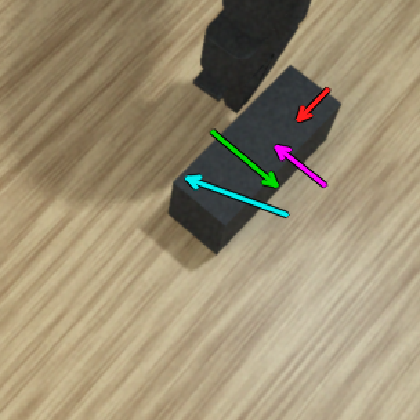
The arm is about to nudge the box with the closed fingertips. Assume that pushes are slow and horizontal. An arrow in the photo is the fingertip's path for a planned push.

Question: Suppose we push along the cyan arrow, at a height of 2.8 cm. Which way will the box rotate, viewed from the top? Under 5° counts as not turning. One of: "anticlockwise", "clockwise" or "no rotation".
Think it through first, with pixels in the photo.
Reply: The push goes from [286, 214] to [187, 178].
In the photo, it goes mostly left.
The center of mass is at [253, 159].
The push's line passes below the center of mass.
Pushing left, below the center of mass, turns it clockwise.
Answer: clockwise
